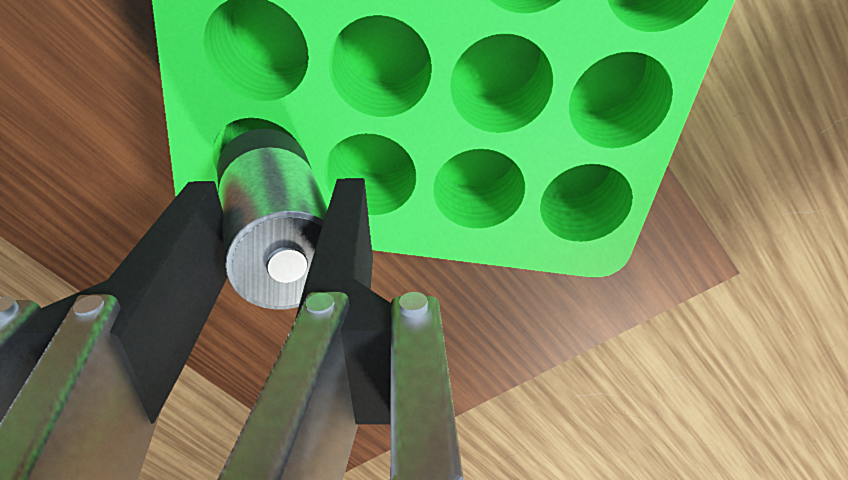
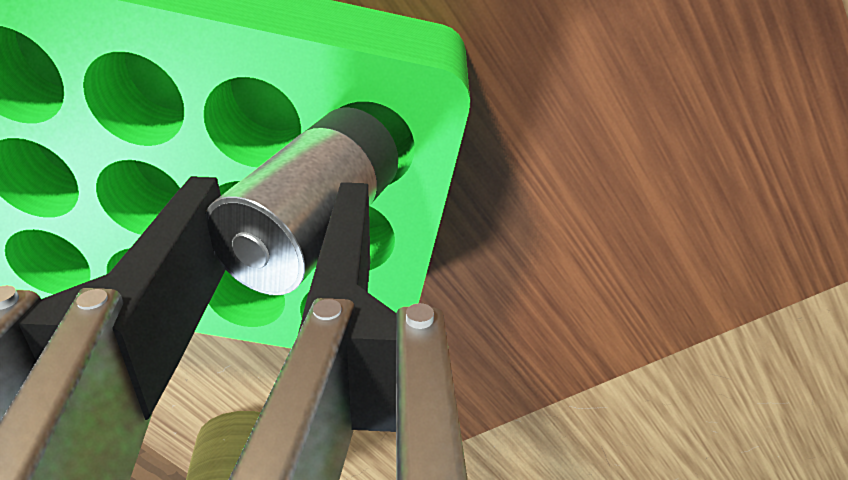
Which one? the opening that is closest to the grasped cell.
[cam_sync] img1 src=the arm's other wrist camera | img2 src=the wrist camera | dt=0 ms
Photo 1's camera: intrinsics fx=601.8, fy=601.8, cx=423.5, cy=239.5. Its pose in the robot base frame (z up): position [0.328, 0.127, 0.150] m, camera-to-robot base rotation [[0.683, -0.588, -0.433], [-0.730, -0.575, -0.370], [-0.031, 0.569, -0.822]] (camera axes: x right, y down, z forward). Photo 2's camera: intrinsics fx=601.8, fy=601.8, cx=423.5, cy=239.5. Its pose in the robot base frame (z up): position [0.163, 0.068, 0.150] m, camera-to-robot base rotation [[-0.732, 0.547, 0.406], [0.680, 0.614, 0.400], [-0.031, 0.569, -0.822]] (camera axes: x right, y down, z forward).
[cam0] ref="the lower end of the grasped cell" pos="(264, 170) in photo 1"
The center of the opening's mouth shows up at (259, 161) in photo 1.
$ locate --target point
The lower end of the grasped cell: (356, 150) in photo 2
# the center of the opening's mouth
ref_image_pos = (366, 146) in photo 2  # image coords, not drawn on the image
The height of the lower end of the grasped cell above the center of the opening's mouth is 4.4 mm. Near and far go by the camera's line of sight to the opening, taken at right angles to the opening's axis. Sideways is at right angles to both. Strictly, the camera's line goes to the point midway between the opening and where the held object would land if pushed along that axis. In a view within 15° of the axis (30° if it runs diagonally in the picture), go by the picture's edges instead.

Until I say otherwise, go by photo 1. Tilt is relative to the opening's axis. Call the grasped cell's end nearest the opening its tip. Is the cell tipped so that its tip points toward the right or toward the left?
Its tip points toward the left.
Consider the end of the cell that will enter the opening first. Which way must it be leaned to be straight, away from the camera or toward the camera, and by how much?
Toward the camera, 13°
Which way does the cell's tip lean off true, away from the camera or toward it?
Away
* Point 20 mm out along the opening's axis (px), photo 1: (240, 195)
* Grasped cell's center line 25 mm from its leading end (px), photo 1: (274, 211)
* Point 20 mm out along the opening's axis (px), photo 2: (358, 180)
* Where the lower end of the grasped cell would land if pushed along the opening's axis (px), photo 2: (358, 143)
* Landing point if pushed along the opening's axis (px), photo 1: (267, 163)
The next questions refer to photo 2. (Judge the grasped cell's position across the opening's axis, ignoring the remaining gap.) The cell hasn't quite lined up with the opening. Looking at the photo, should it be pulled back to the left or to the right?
It should be pulled back to the right.
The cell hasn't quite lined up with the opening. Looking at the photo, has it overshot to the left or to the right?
It has overshot to the left.
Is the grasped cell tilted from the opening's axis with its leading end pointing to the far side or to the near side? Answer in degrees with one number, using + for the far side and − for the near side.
-7
